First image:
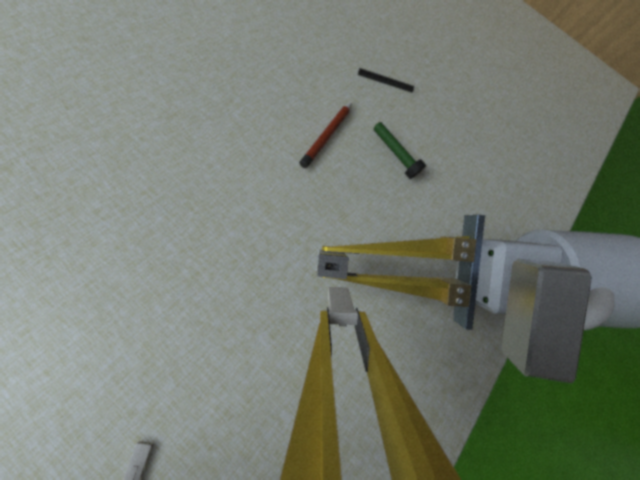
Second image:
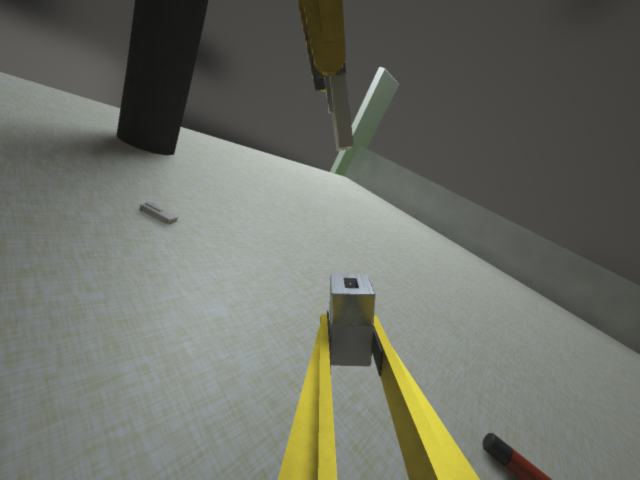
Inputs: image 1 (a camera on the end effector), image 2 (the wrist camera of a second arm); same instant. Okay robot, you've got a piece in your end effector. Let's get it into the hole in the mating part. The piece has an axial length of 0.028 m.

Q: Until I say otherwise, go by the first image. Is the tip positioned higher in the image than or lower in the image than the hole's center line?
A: Lower
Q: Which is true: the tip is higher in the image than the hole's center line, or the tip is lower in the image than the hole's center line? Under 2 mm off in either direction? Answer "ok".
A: Lower
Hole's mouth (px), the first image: (332, 266)
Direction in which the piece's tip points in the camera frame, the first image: [-0.02, -0.23, 0.97]
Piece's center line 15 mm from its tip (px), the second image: (339, 103)
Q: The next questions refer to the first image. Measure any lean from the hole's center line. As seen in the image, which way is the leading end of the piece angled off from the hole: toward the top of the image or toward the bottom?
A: top
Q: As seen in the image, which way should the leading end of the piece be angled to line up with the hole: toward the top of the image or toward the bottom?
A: bottom
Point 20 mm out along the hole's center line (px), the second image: (352, 233)
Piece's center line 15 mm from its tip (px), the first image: (340, 304)
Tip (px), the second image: (344, 149)
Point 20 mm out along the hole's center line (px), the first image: (334, 272)
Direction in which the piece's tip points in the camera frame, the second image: [0.15, 0.96, 0.23]
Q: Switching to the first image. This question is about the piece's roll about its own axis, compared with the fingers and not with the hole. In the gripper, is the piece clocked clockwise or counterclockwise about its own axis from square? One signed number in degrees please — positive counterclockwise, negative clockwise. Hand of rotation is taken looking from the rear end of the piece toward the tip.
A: 0
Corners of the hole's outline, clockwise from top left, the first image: (325, 262), (340, 263), (340, 271), (324, 269)
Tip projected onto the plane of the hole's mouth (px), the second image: (340, 282)
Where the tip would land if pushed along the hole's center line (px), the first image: (331, 272)
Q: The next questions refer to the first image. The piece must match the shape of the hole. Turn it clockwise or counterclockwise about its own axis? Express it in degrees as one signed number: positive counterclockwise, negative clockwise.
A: -4
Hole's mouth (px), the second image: (350, 282)
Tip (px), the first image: (337, 291)
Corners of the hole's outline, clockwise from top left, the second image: (343, 277), (356, 277), (359, 288), (344, 288)
